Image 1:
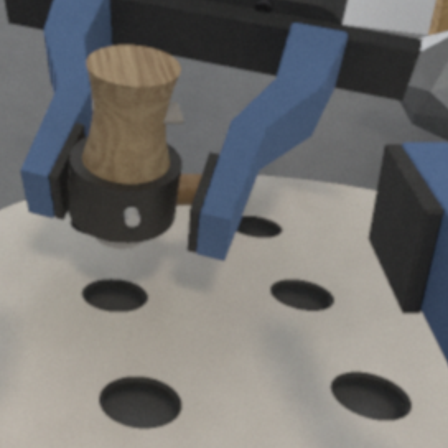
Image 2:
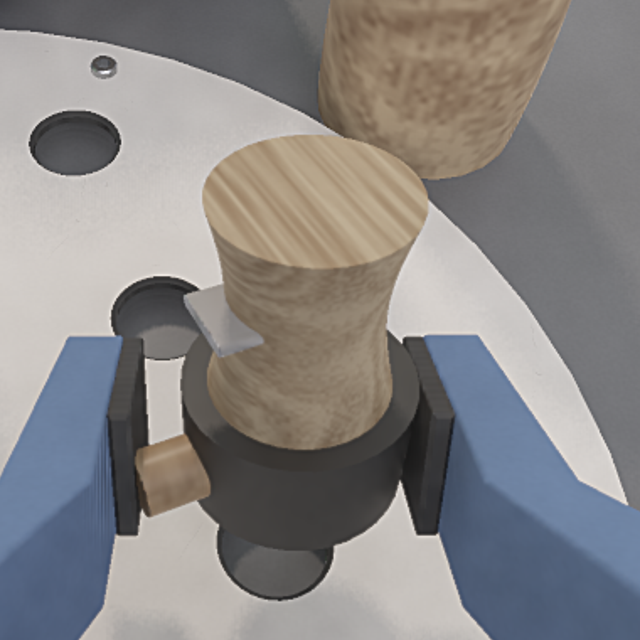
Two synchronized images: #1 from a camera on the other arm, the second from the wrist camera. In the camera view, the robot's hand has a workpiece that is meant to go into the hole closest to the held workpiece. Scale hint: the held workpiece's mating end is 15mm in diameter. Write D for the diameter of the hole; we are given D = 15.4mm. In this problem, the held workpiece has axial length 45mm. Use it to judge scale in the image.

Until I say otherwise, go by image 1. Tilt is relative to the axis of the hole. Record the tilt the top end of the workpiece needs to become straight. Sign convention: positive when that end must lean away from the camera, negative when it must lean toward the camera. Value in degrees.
12°
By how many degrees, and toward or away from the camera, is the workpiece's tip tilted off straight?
12 degrees, away from the camera.
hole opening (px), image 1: (115, 294)
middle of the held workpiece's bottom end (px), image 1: (120, 231)
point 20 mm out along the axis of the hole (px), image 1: (120, 223)
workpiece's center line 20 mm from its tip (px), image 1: (125, 162)
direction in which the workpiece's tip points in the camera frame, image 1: [-0.08, 0.82, 0.57]
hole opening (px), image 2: (275, 543)
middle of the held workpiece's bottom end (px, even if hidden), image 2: (289, 491)
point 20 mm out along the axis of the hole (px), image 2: (291, 485)
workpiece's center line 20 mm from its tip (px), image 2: (298, 383)
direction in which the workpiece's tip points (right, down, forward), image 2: [0.01, 0.67, 0.75]
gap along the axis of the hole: 18.0 mm
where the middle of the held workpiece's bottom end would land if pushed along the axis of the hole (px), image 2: (275, 542)
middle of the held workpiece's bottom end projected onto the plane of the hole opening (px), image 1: (115, 295)
